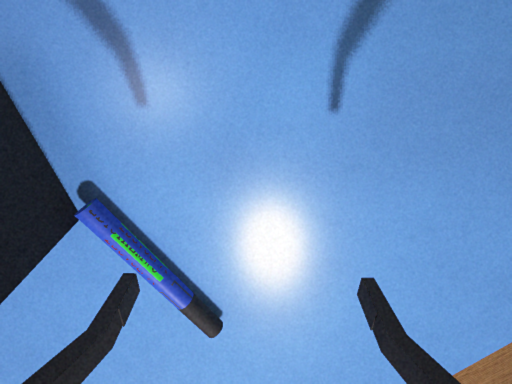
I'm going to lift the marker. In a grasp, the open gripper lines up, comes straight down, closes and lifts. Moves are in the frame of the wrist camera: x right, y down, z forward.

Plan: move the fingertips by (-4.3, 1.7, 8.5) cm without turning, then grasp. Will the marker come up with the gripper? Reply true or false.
true
